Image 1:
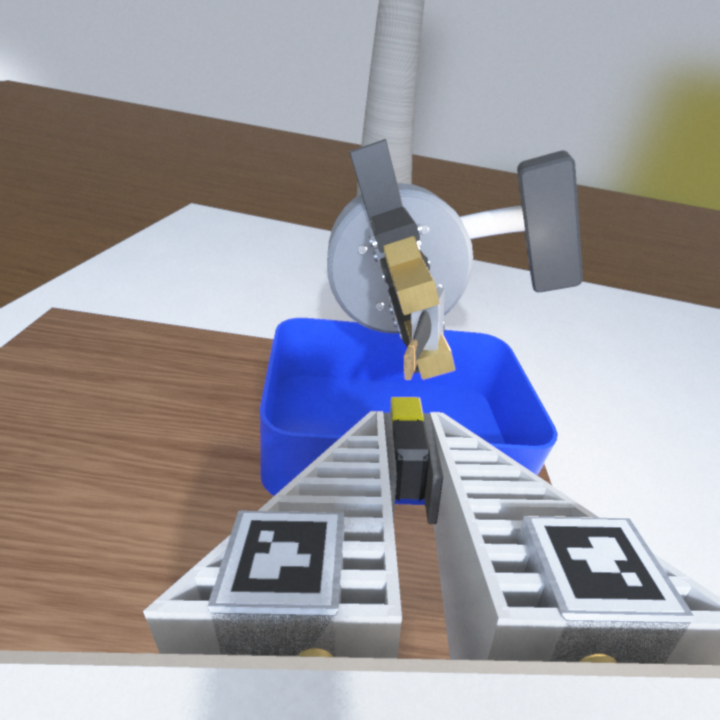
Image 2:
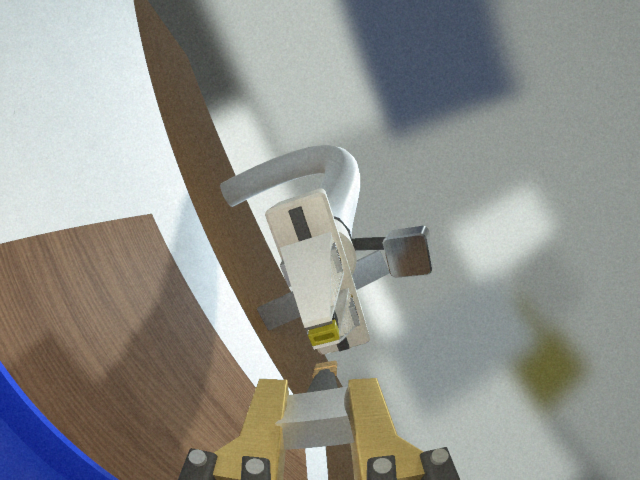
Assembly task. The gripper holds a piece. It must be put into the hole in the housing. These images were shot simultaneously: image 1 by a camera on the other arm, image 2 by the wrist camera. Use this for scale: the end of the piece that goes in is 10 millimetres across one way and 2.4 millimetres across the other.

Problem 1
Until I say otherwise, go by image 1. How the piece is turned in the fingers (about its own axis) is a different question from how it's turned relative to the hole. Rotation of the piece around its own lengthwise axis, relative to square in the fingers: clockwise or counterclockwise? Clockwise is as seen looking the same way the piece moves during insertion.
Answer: counterclockwise
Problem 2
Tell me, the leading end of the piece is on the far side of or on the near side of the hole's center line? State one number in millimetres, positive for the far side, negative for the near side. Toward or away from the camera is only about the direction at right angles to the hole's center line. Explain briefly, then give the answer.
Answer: Image 1: tip at [407, 367], hole at [403, 419]
Image 2: tip at [326, 364], hole at [323, 337]
Let g be the gap along the axis, d the offset away from image 1's camera, and s the offset to the right in image 1
s ≈ 3.3 mm
In image 1 it looks 16.8 mm out along the axis: 0.59 g - 0.8 d + 0.02 s = 16.8
In image 2 it looks 1.0 mm across the axis (right is positive): -0.99 d - 0.12 s = 1.0
Solving: g = 26.5 mm, d = -1.4 mm
Final answer: -1.4
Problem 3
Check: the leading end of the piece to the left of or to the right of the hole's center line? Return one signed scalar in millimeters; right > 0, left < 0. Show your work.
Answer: Tip at [407, 367], hole at [403, 419]
Gap along the axis ≈ 26.4 mm
Pushed straight in, it lands at [414, 414]
Its miss has a component of 11.8 px right
Scale that way ≈ 3.57 px/mm
Offset = 11.8 / 3.57 = 3.3 mm
Final answer: +3.3
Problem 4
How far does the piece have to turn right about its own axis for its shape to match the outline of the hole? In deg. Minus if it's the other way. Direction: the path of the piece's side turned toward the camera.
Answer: +5
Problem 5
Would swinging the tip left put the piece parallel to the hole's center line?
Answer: no
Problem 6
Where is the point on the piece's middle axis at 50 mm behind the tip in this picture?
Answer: [431, 311]
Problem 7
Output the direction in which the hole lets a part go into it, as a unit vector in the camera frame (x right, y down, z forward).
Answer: [-0.01, 0.49, -0.87]
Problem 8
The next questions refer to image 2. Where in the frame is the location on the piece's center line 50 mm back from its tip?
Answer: [315, 432]
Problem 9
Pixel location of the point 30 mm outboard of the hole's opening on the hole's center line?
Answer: [324, 375]
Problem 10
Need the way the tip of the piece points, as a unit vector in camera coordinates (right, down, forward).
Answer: [0.08, 0.03, 1.00]
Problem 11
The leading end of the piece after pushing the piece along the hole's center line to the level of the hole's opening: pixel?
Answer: [325, 332]
